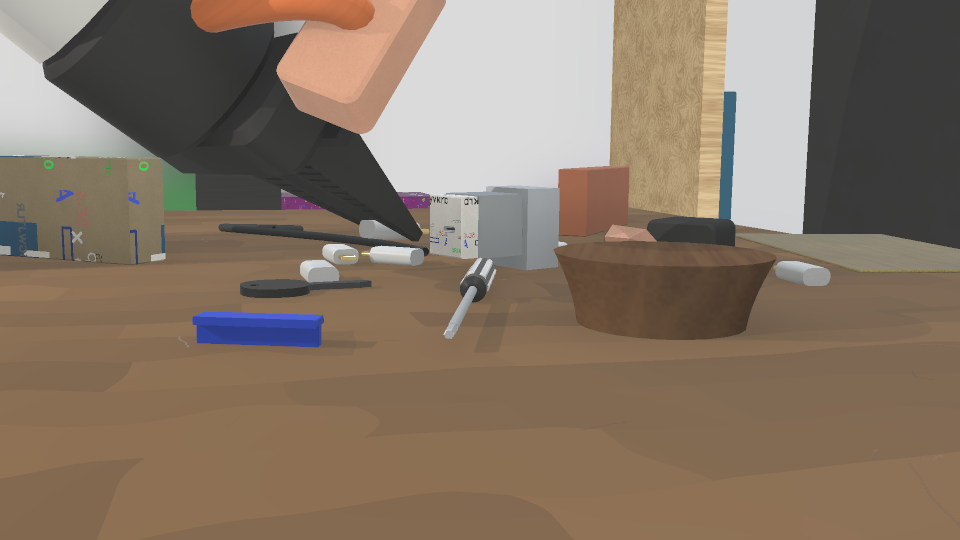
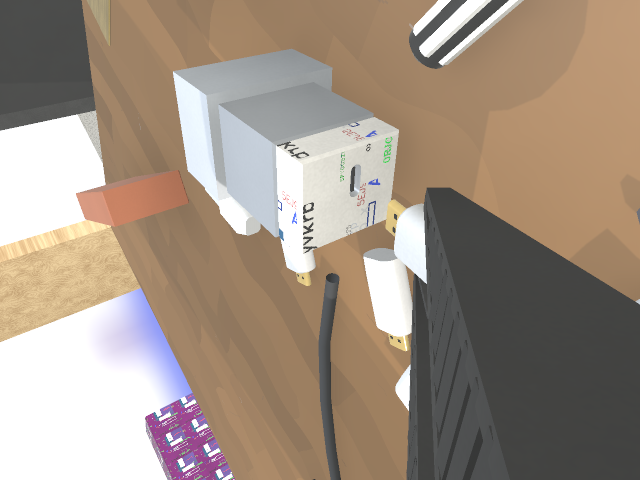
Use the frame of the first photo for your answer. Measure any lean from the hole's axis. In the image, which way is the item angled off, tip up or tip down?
Tip down
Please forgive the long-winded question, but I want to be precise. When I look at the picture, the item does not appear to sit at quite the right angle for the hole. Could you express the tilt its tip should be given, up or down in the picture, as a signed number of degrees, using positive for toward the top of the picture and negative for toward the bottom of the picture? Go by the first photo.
+5°
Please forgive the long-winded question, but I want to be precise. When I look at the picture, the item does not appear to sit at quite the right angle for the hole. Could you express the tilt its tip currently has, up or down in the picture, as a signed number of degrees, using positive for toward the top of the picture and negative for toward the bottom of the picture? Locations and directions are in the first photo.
-5°
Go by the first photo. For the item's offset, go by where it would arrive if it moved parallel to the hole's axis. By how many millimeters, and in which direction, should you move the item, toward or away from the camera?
2.9 mm toward the camera
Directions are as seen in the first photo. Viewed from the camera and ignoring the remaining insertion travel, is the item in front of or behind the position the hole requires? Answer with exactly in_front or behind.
behind
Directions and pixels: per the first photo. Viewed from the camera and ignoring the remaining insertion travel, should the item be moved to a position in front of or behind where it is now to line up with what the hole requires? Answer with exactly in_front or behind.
in_front
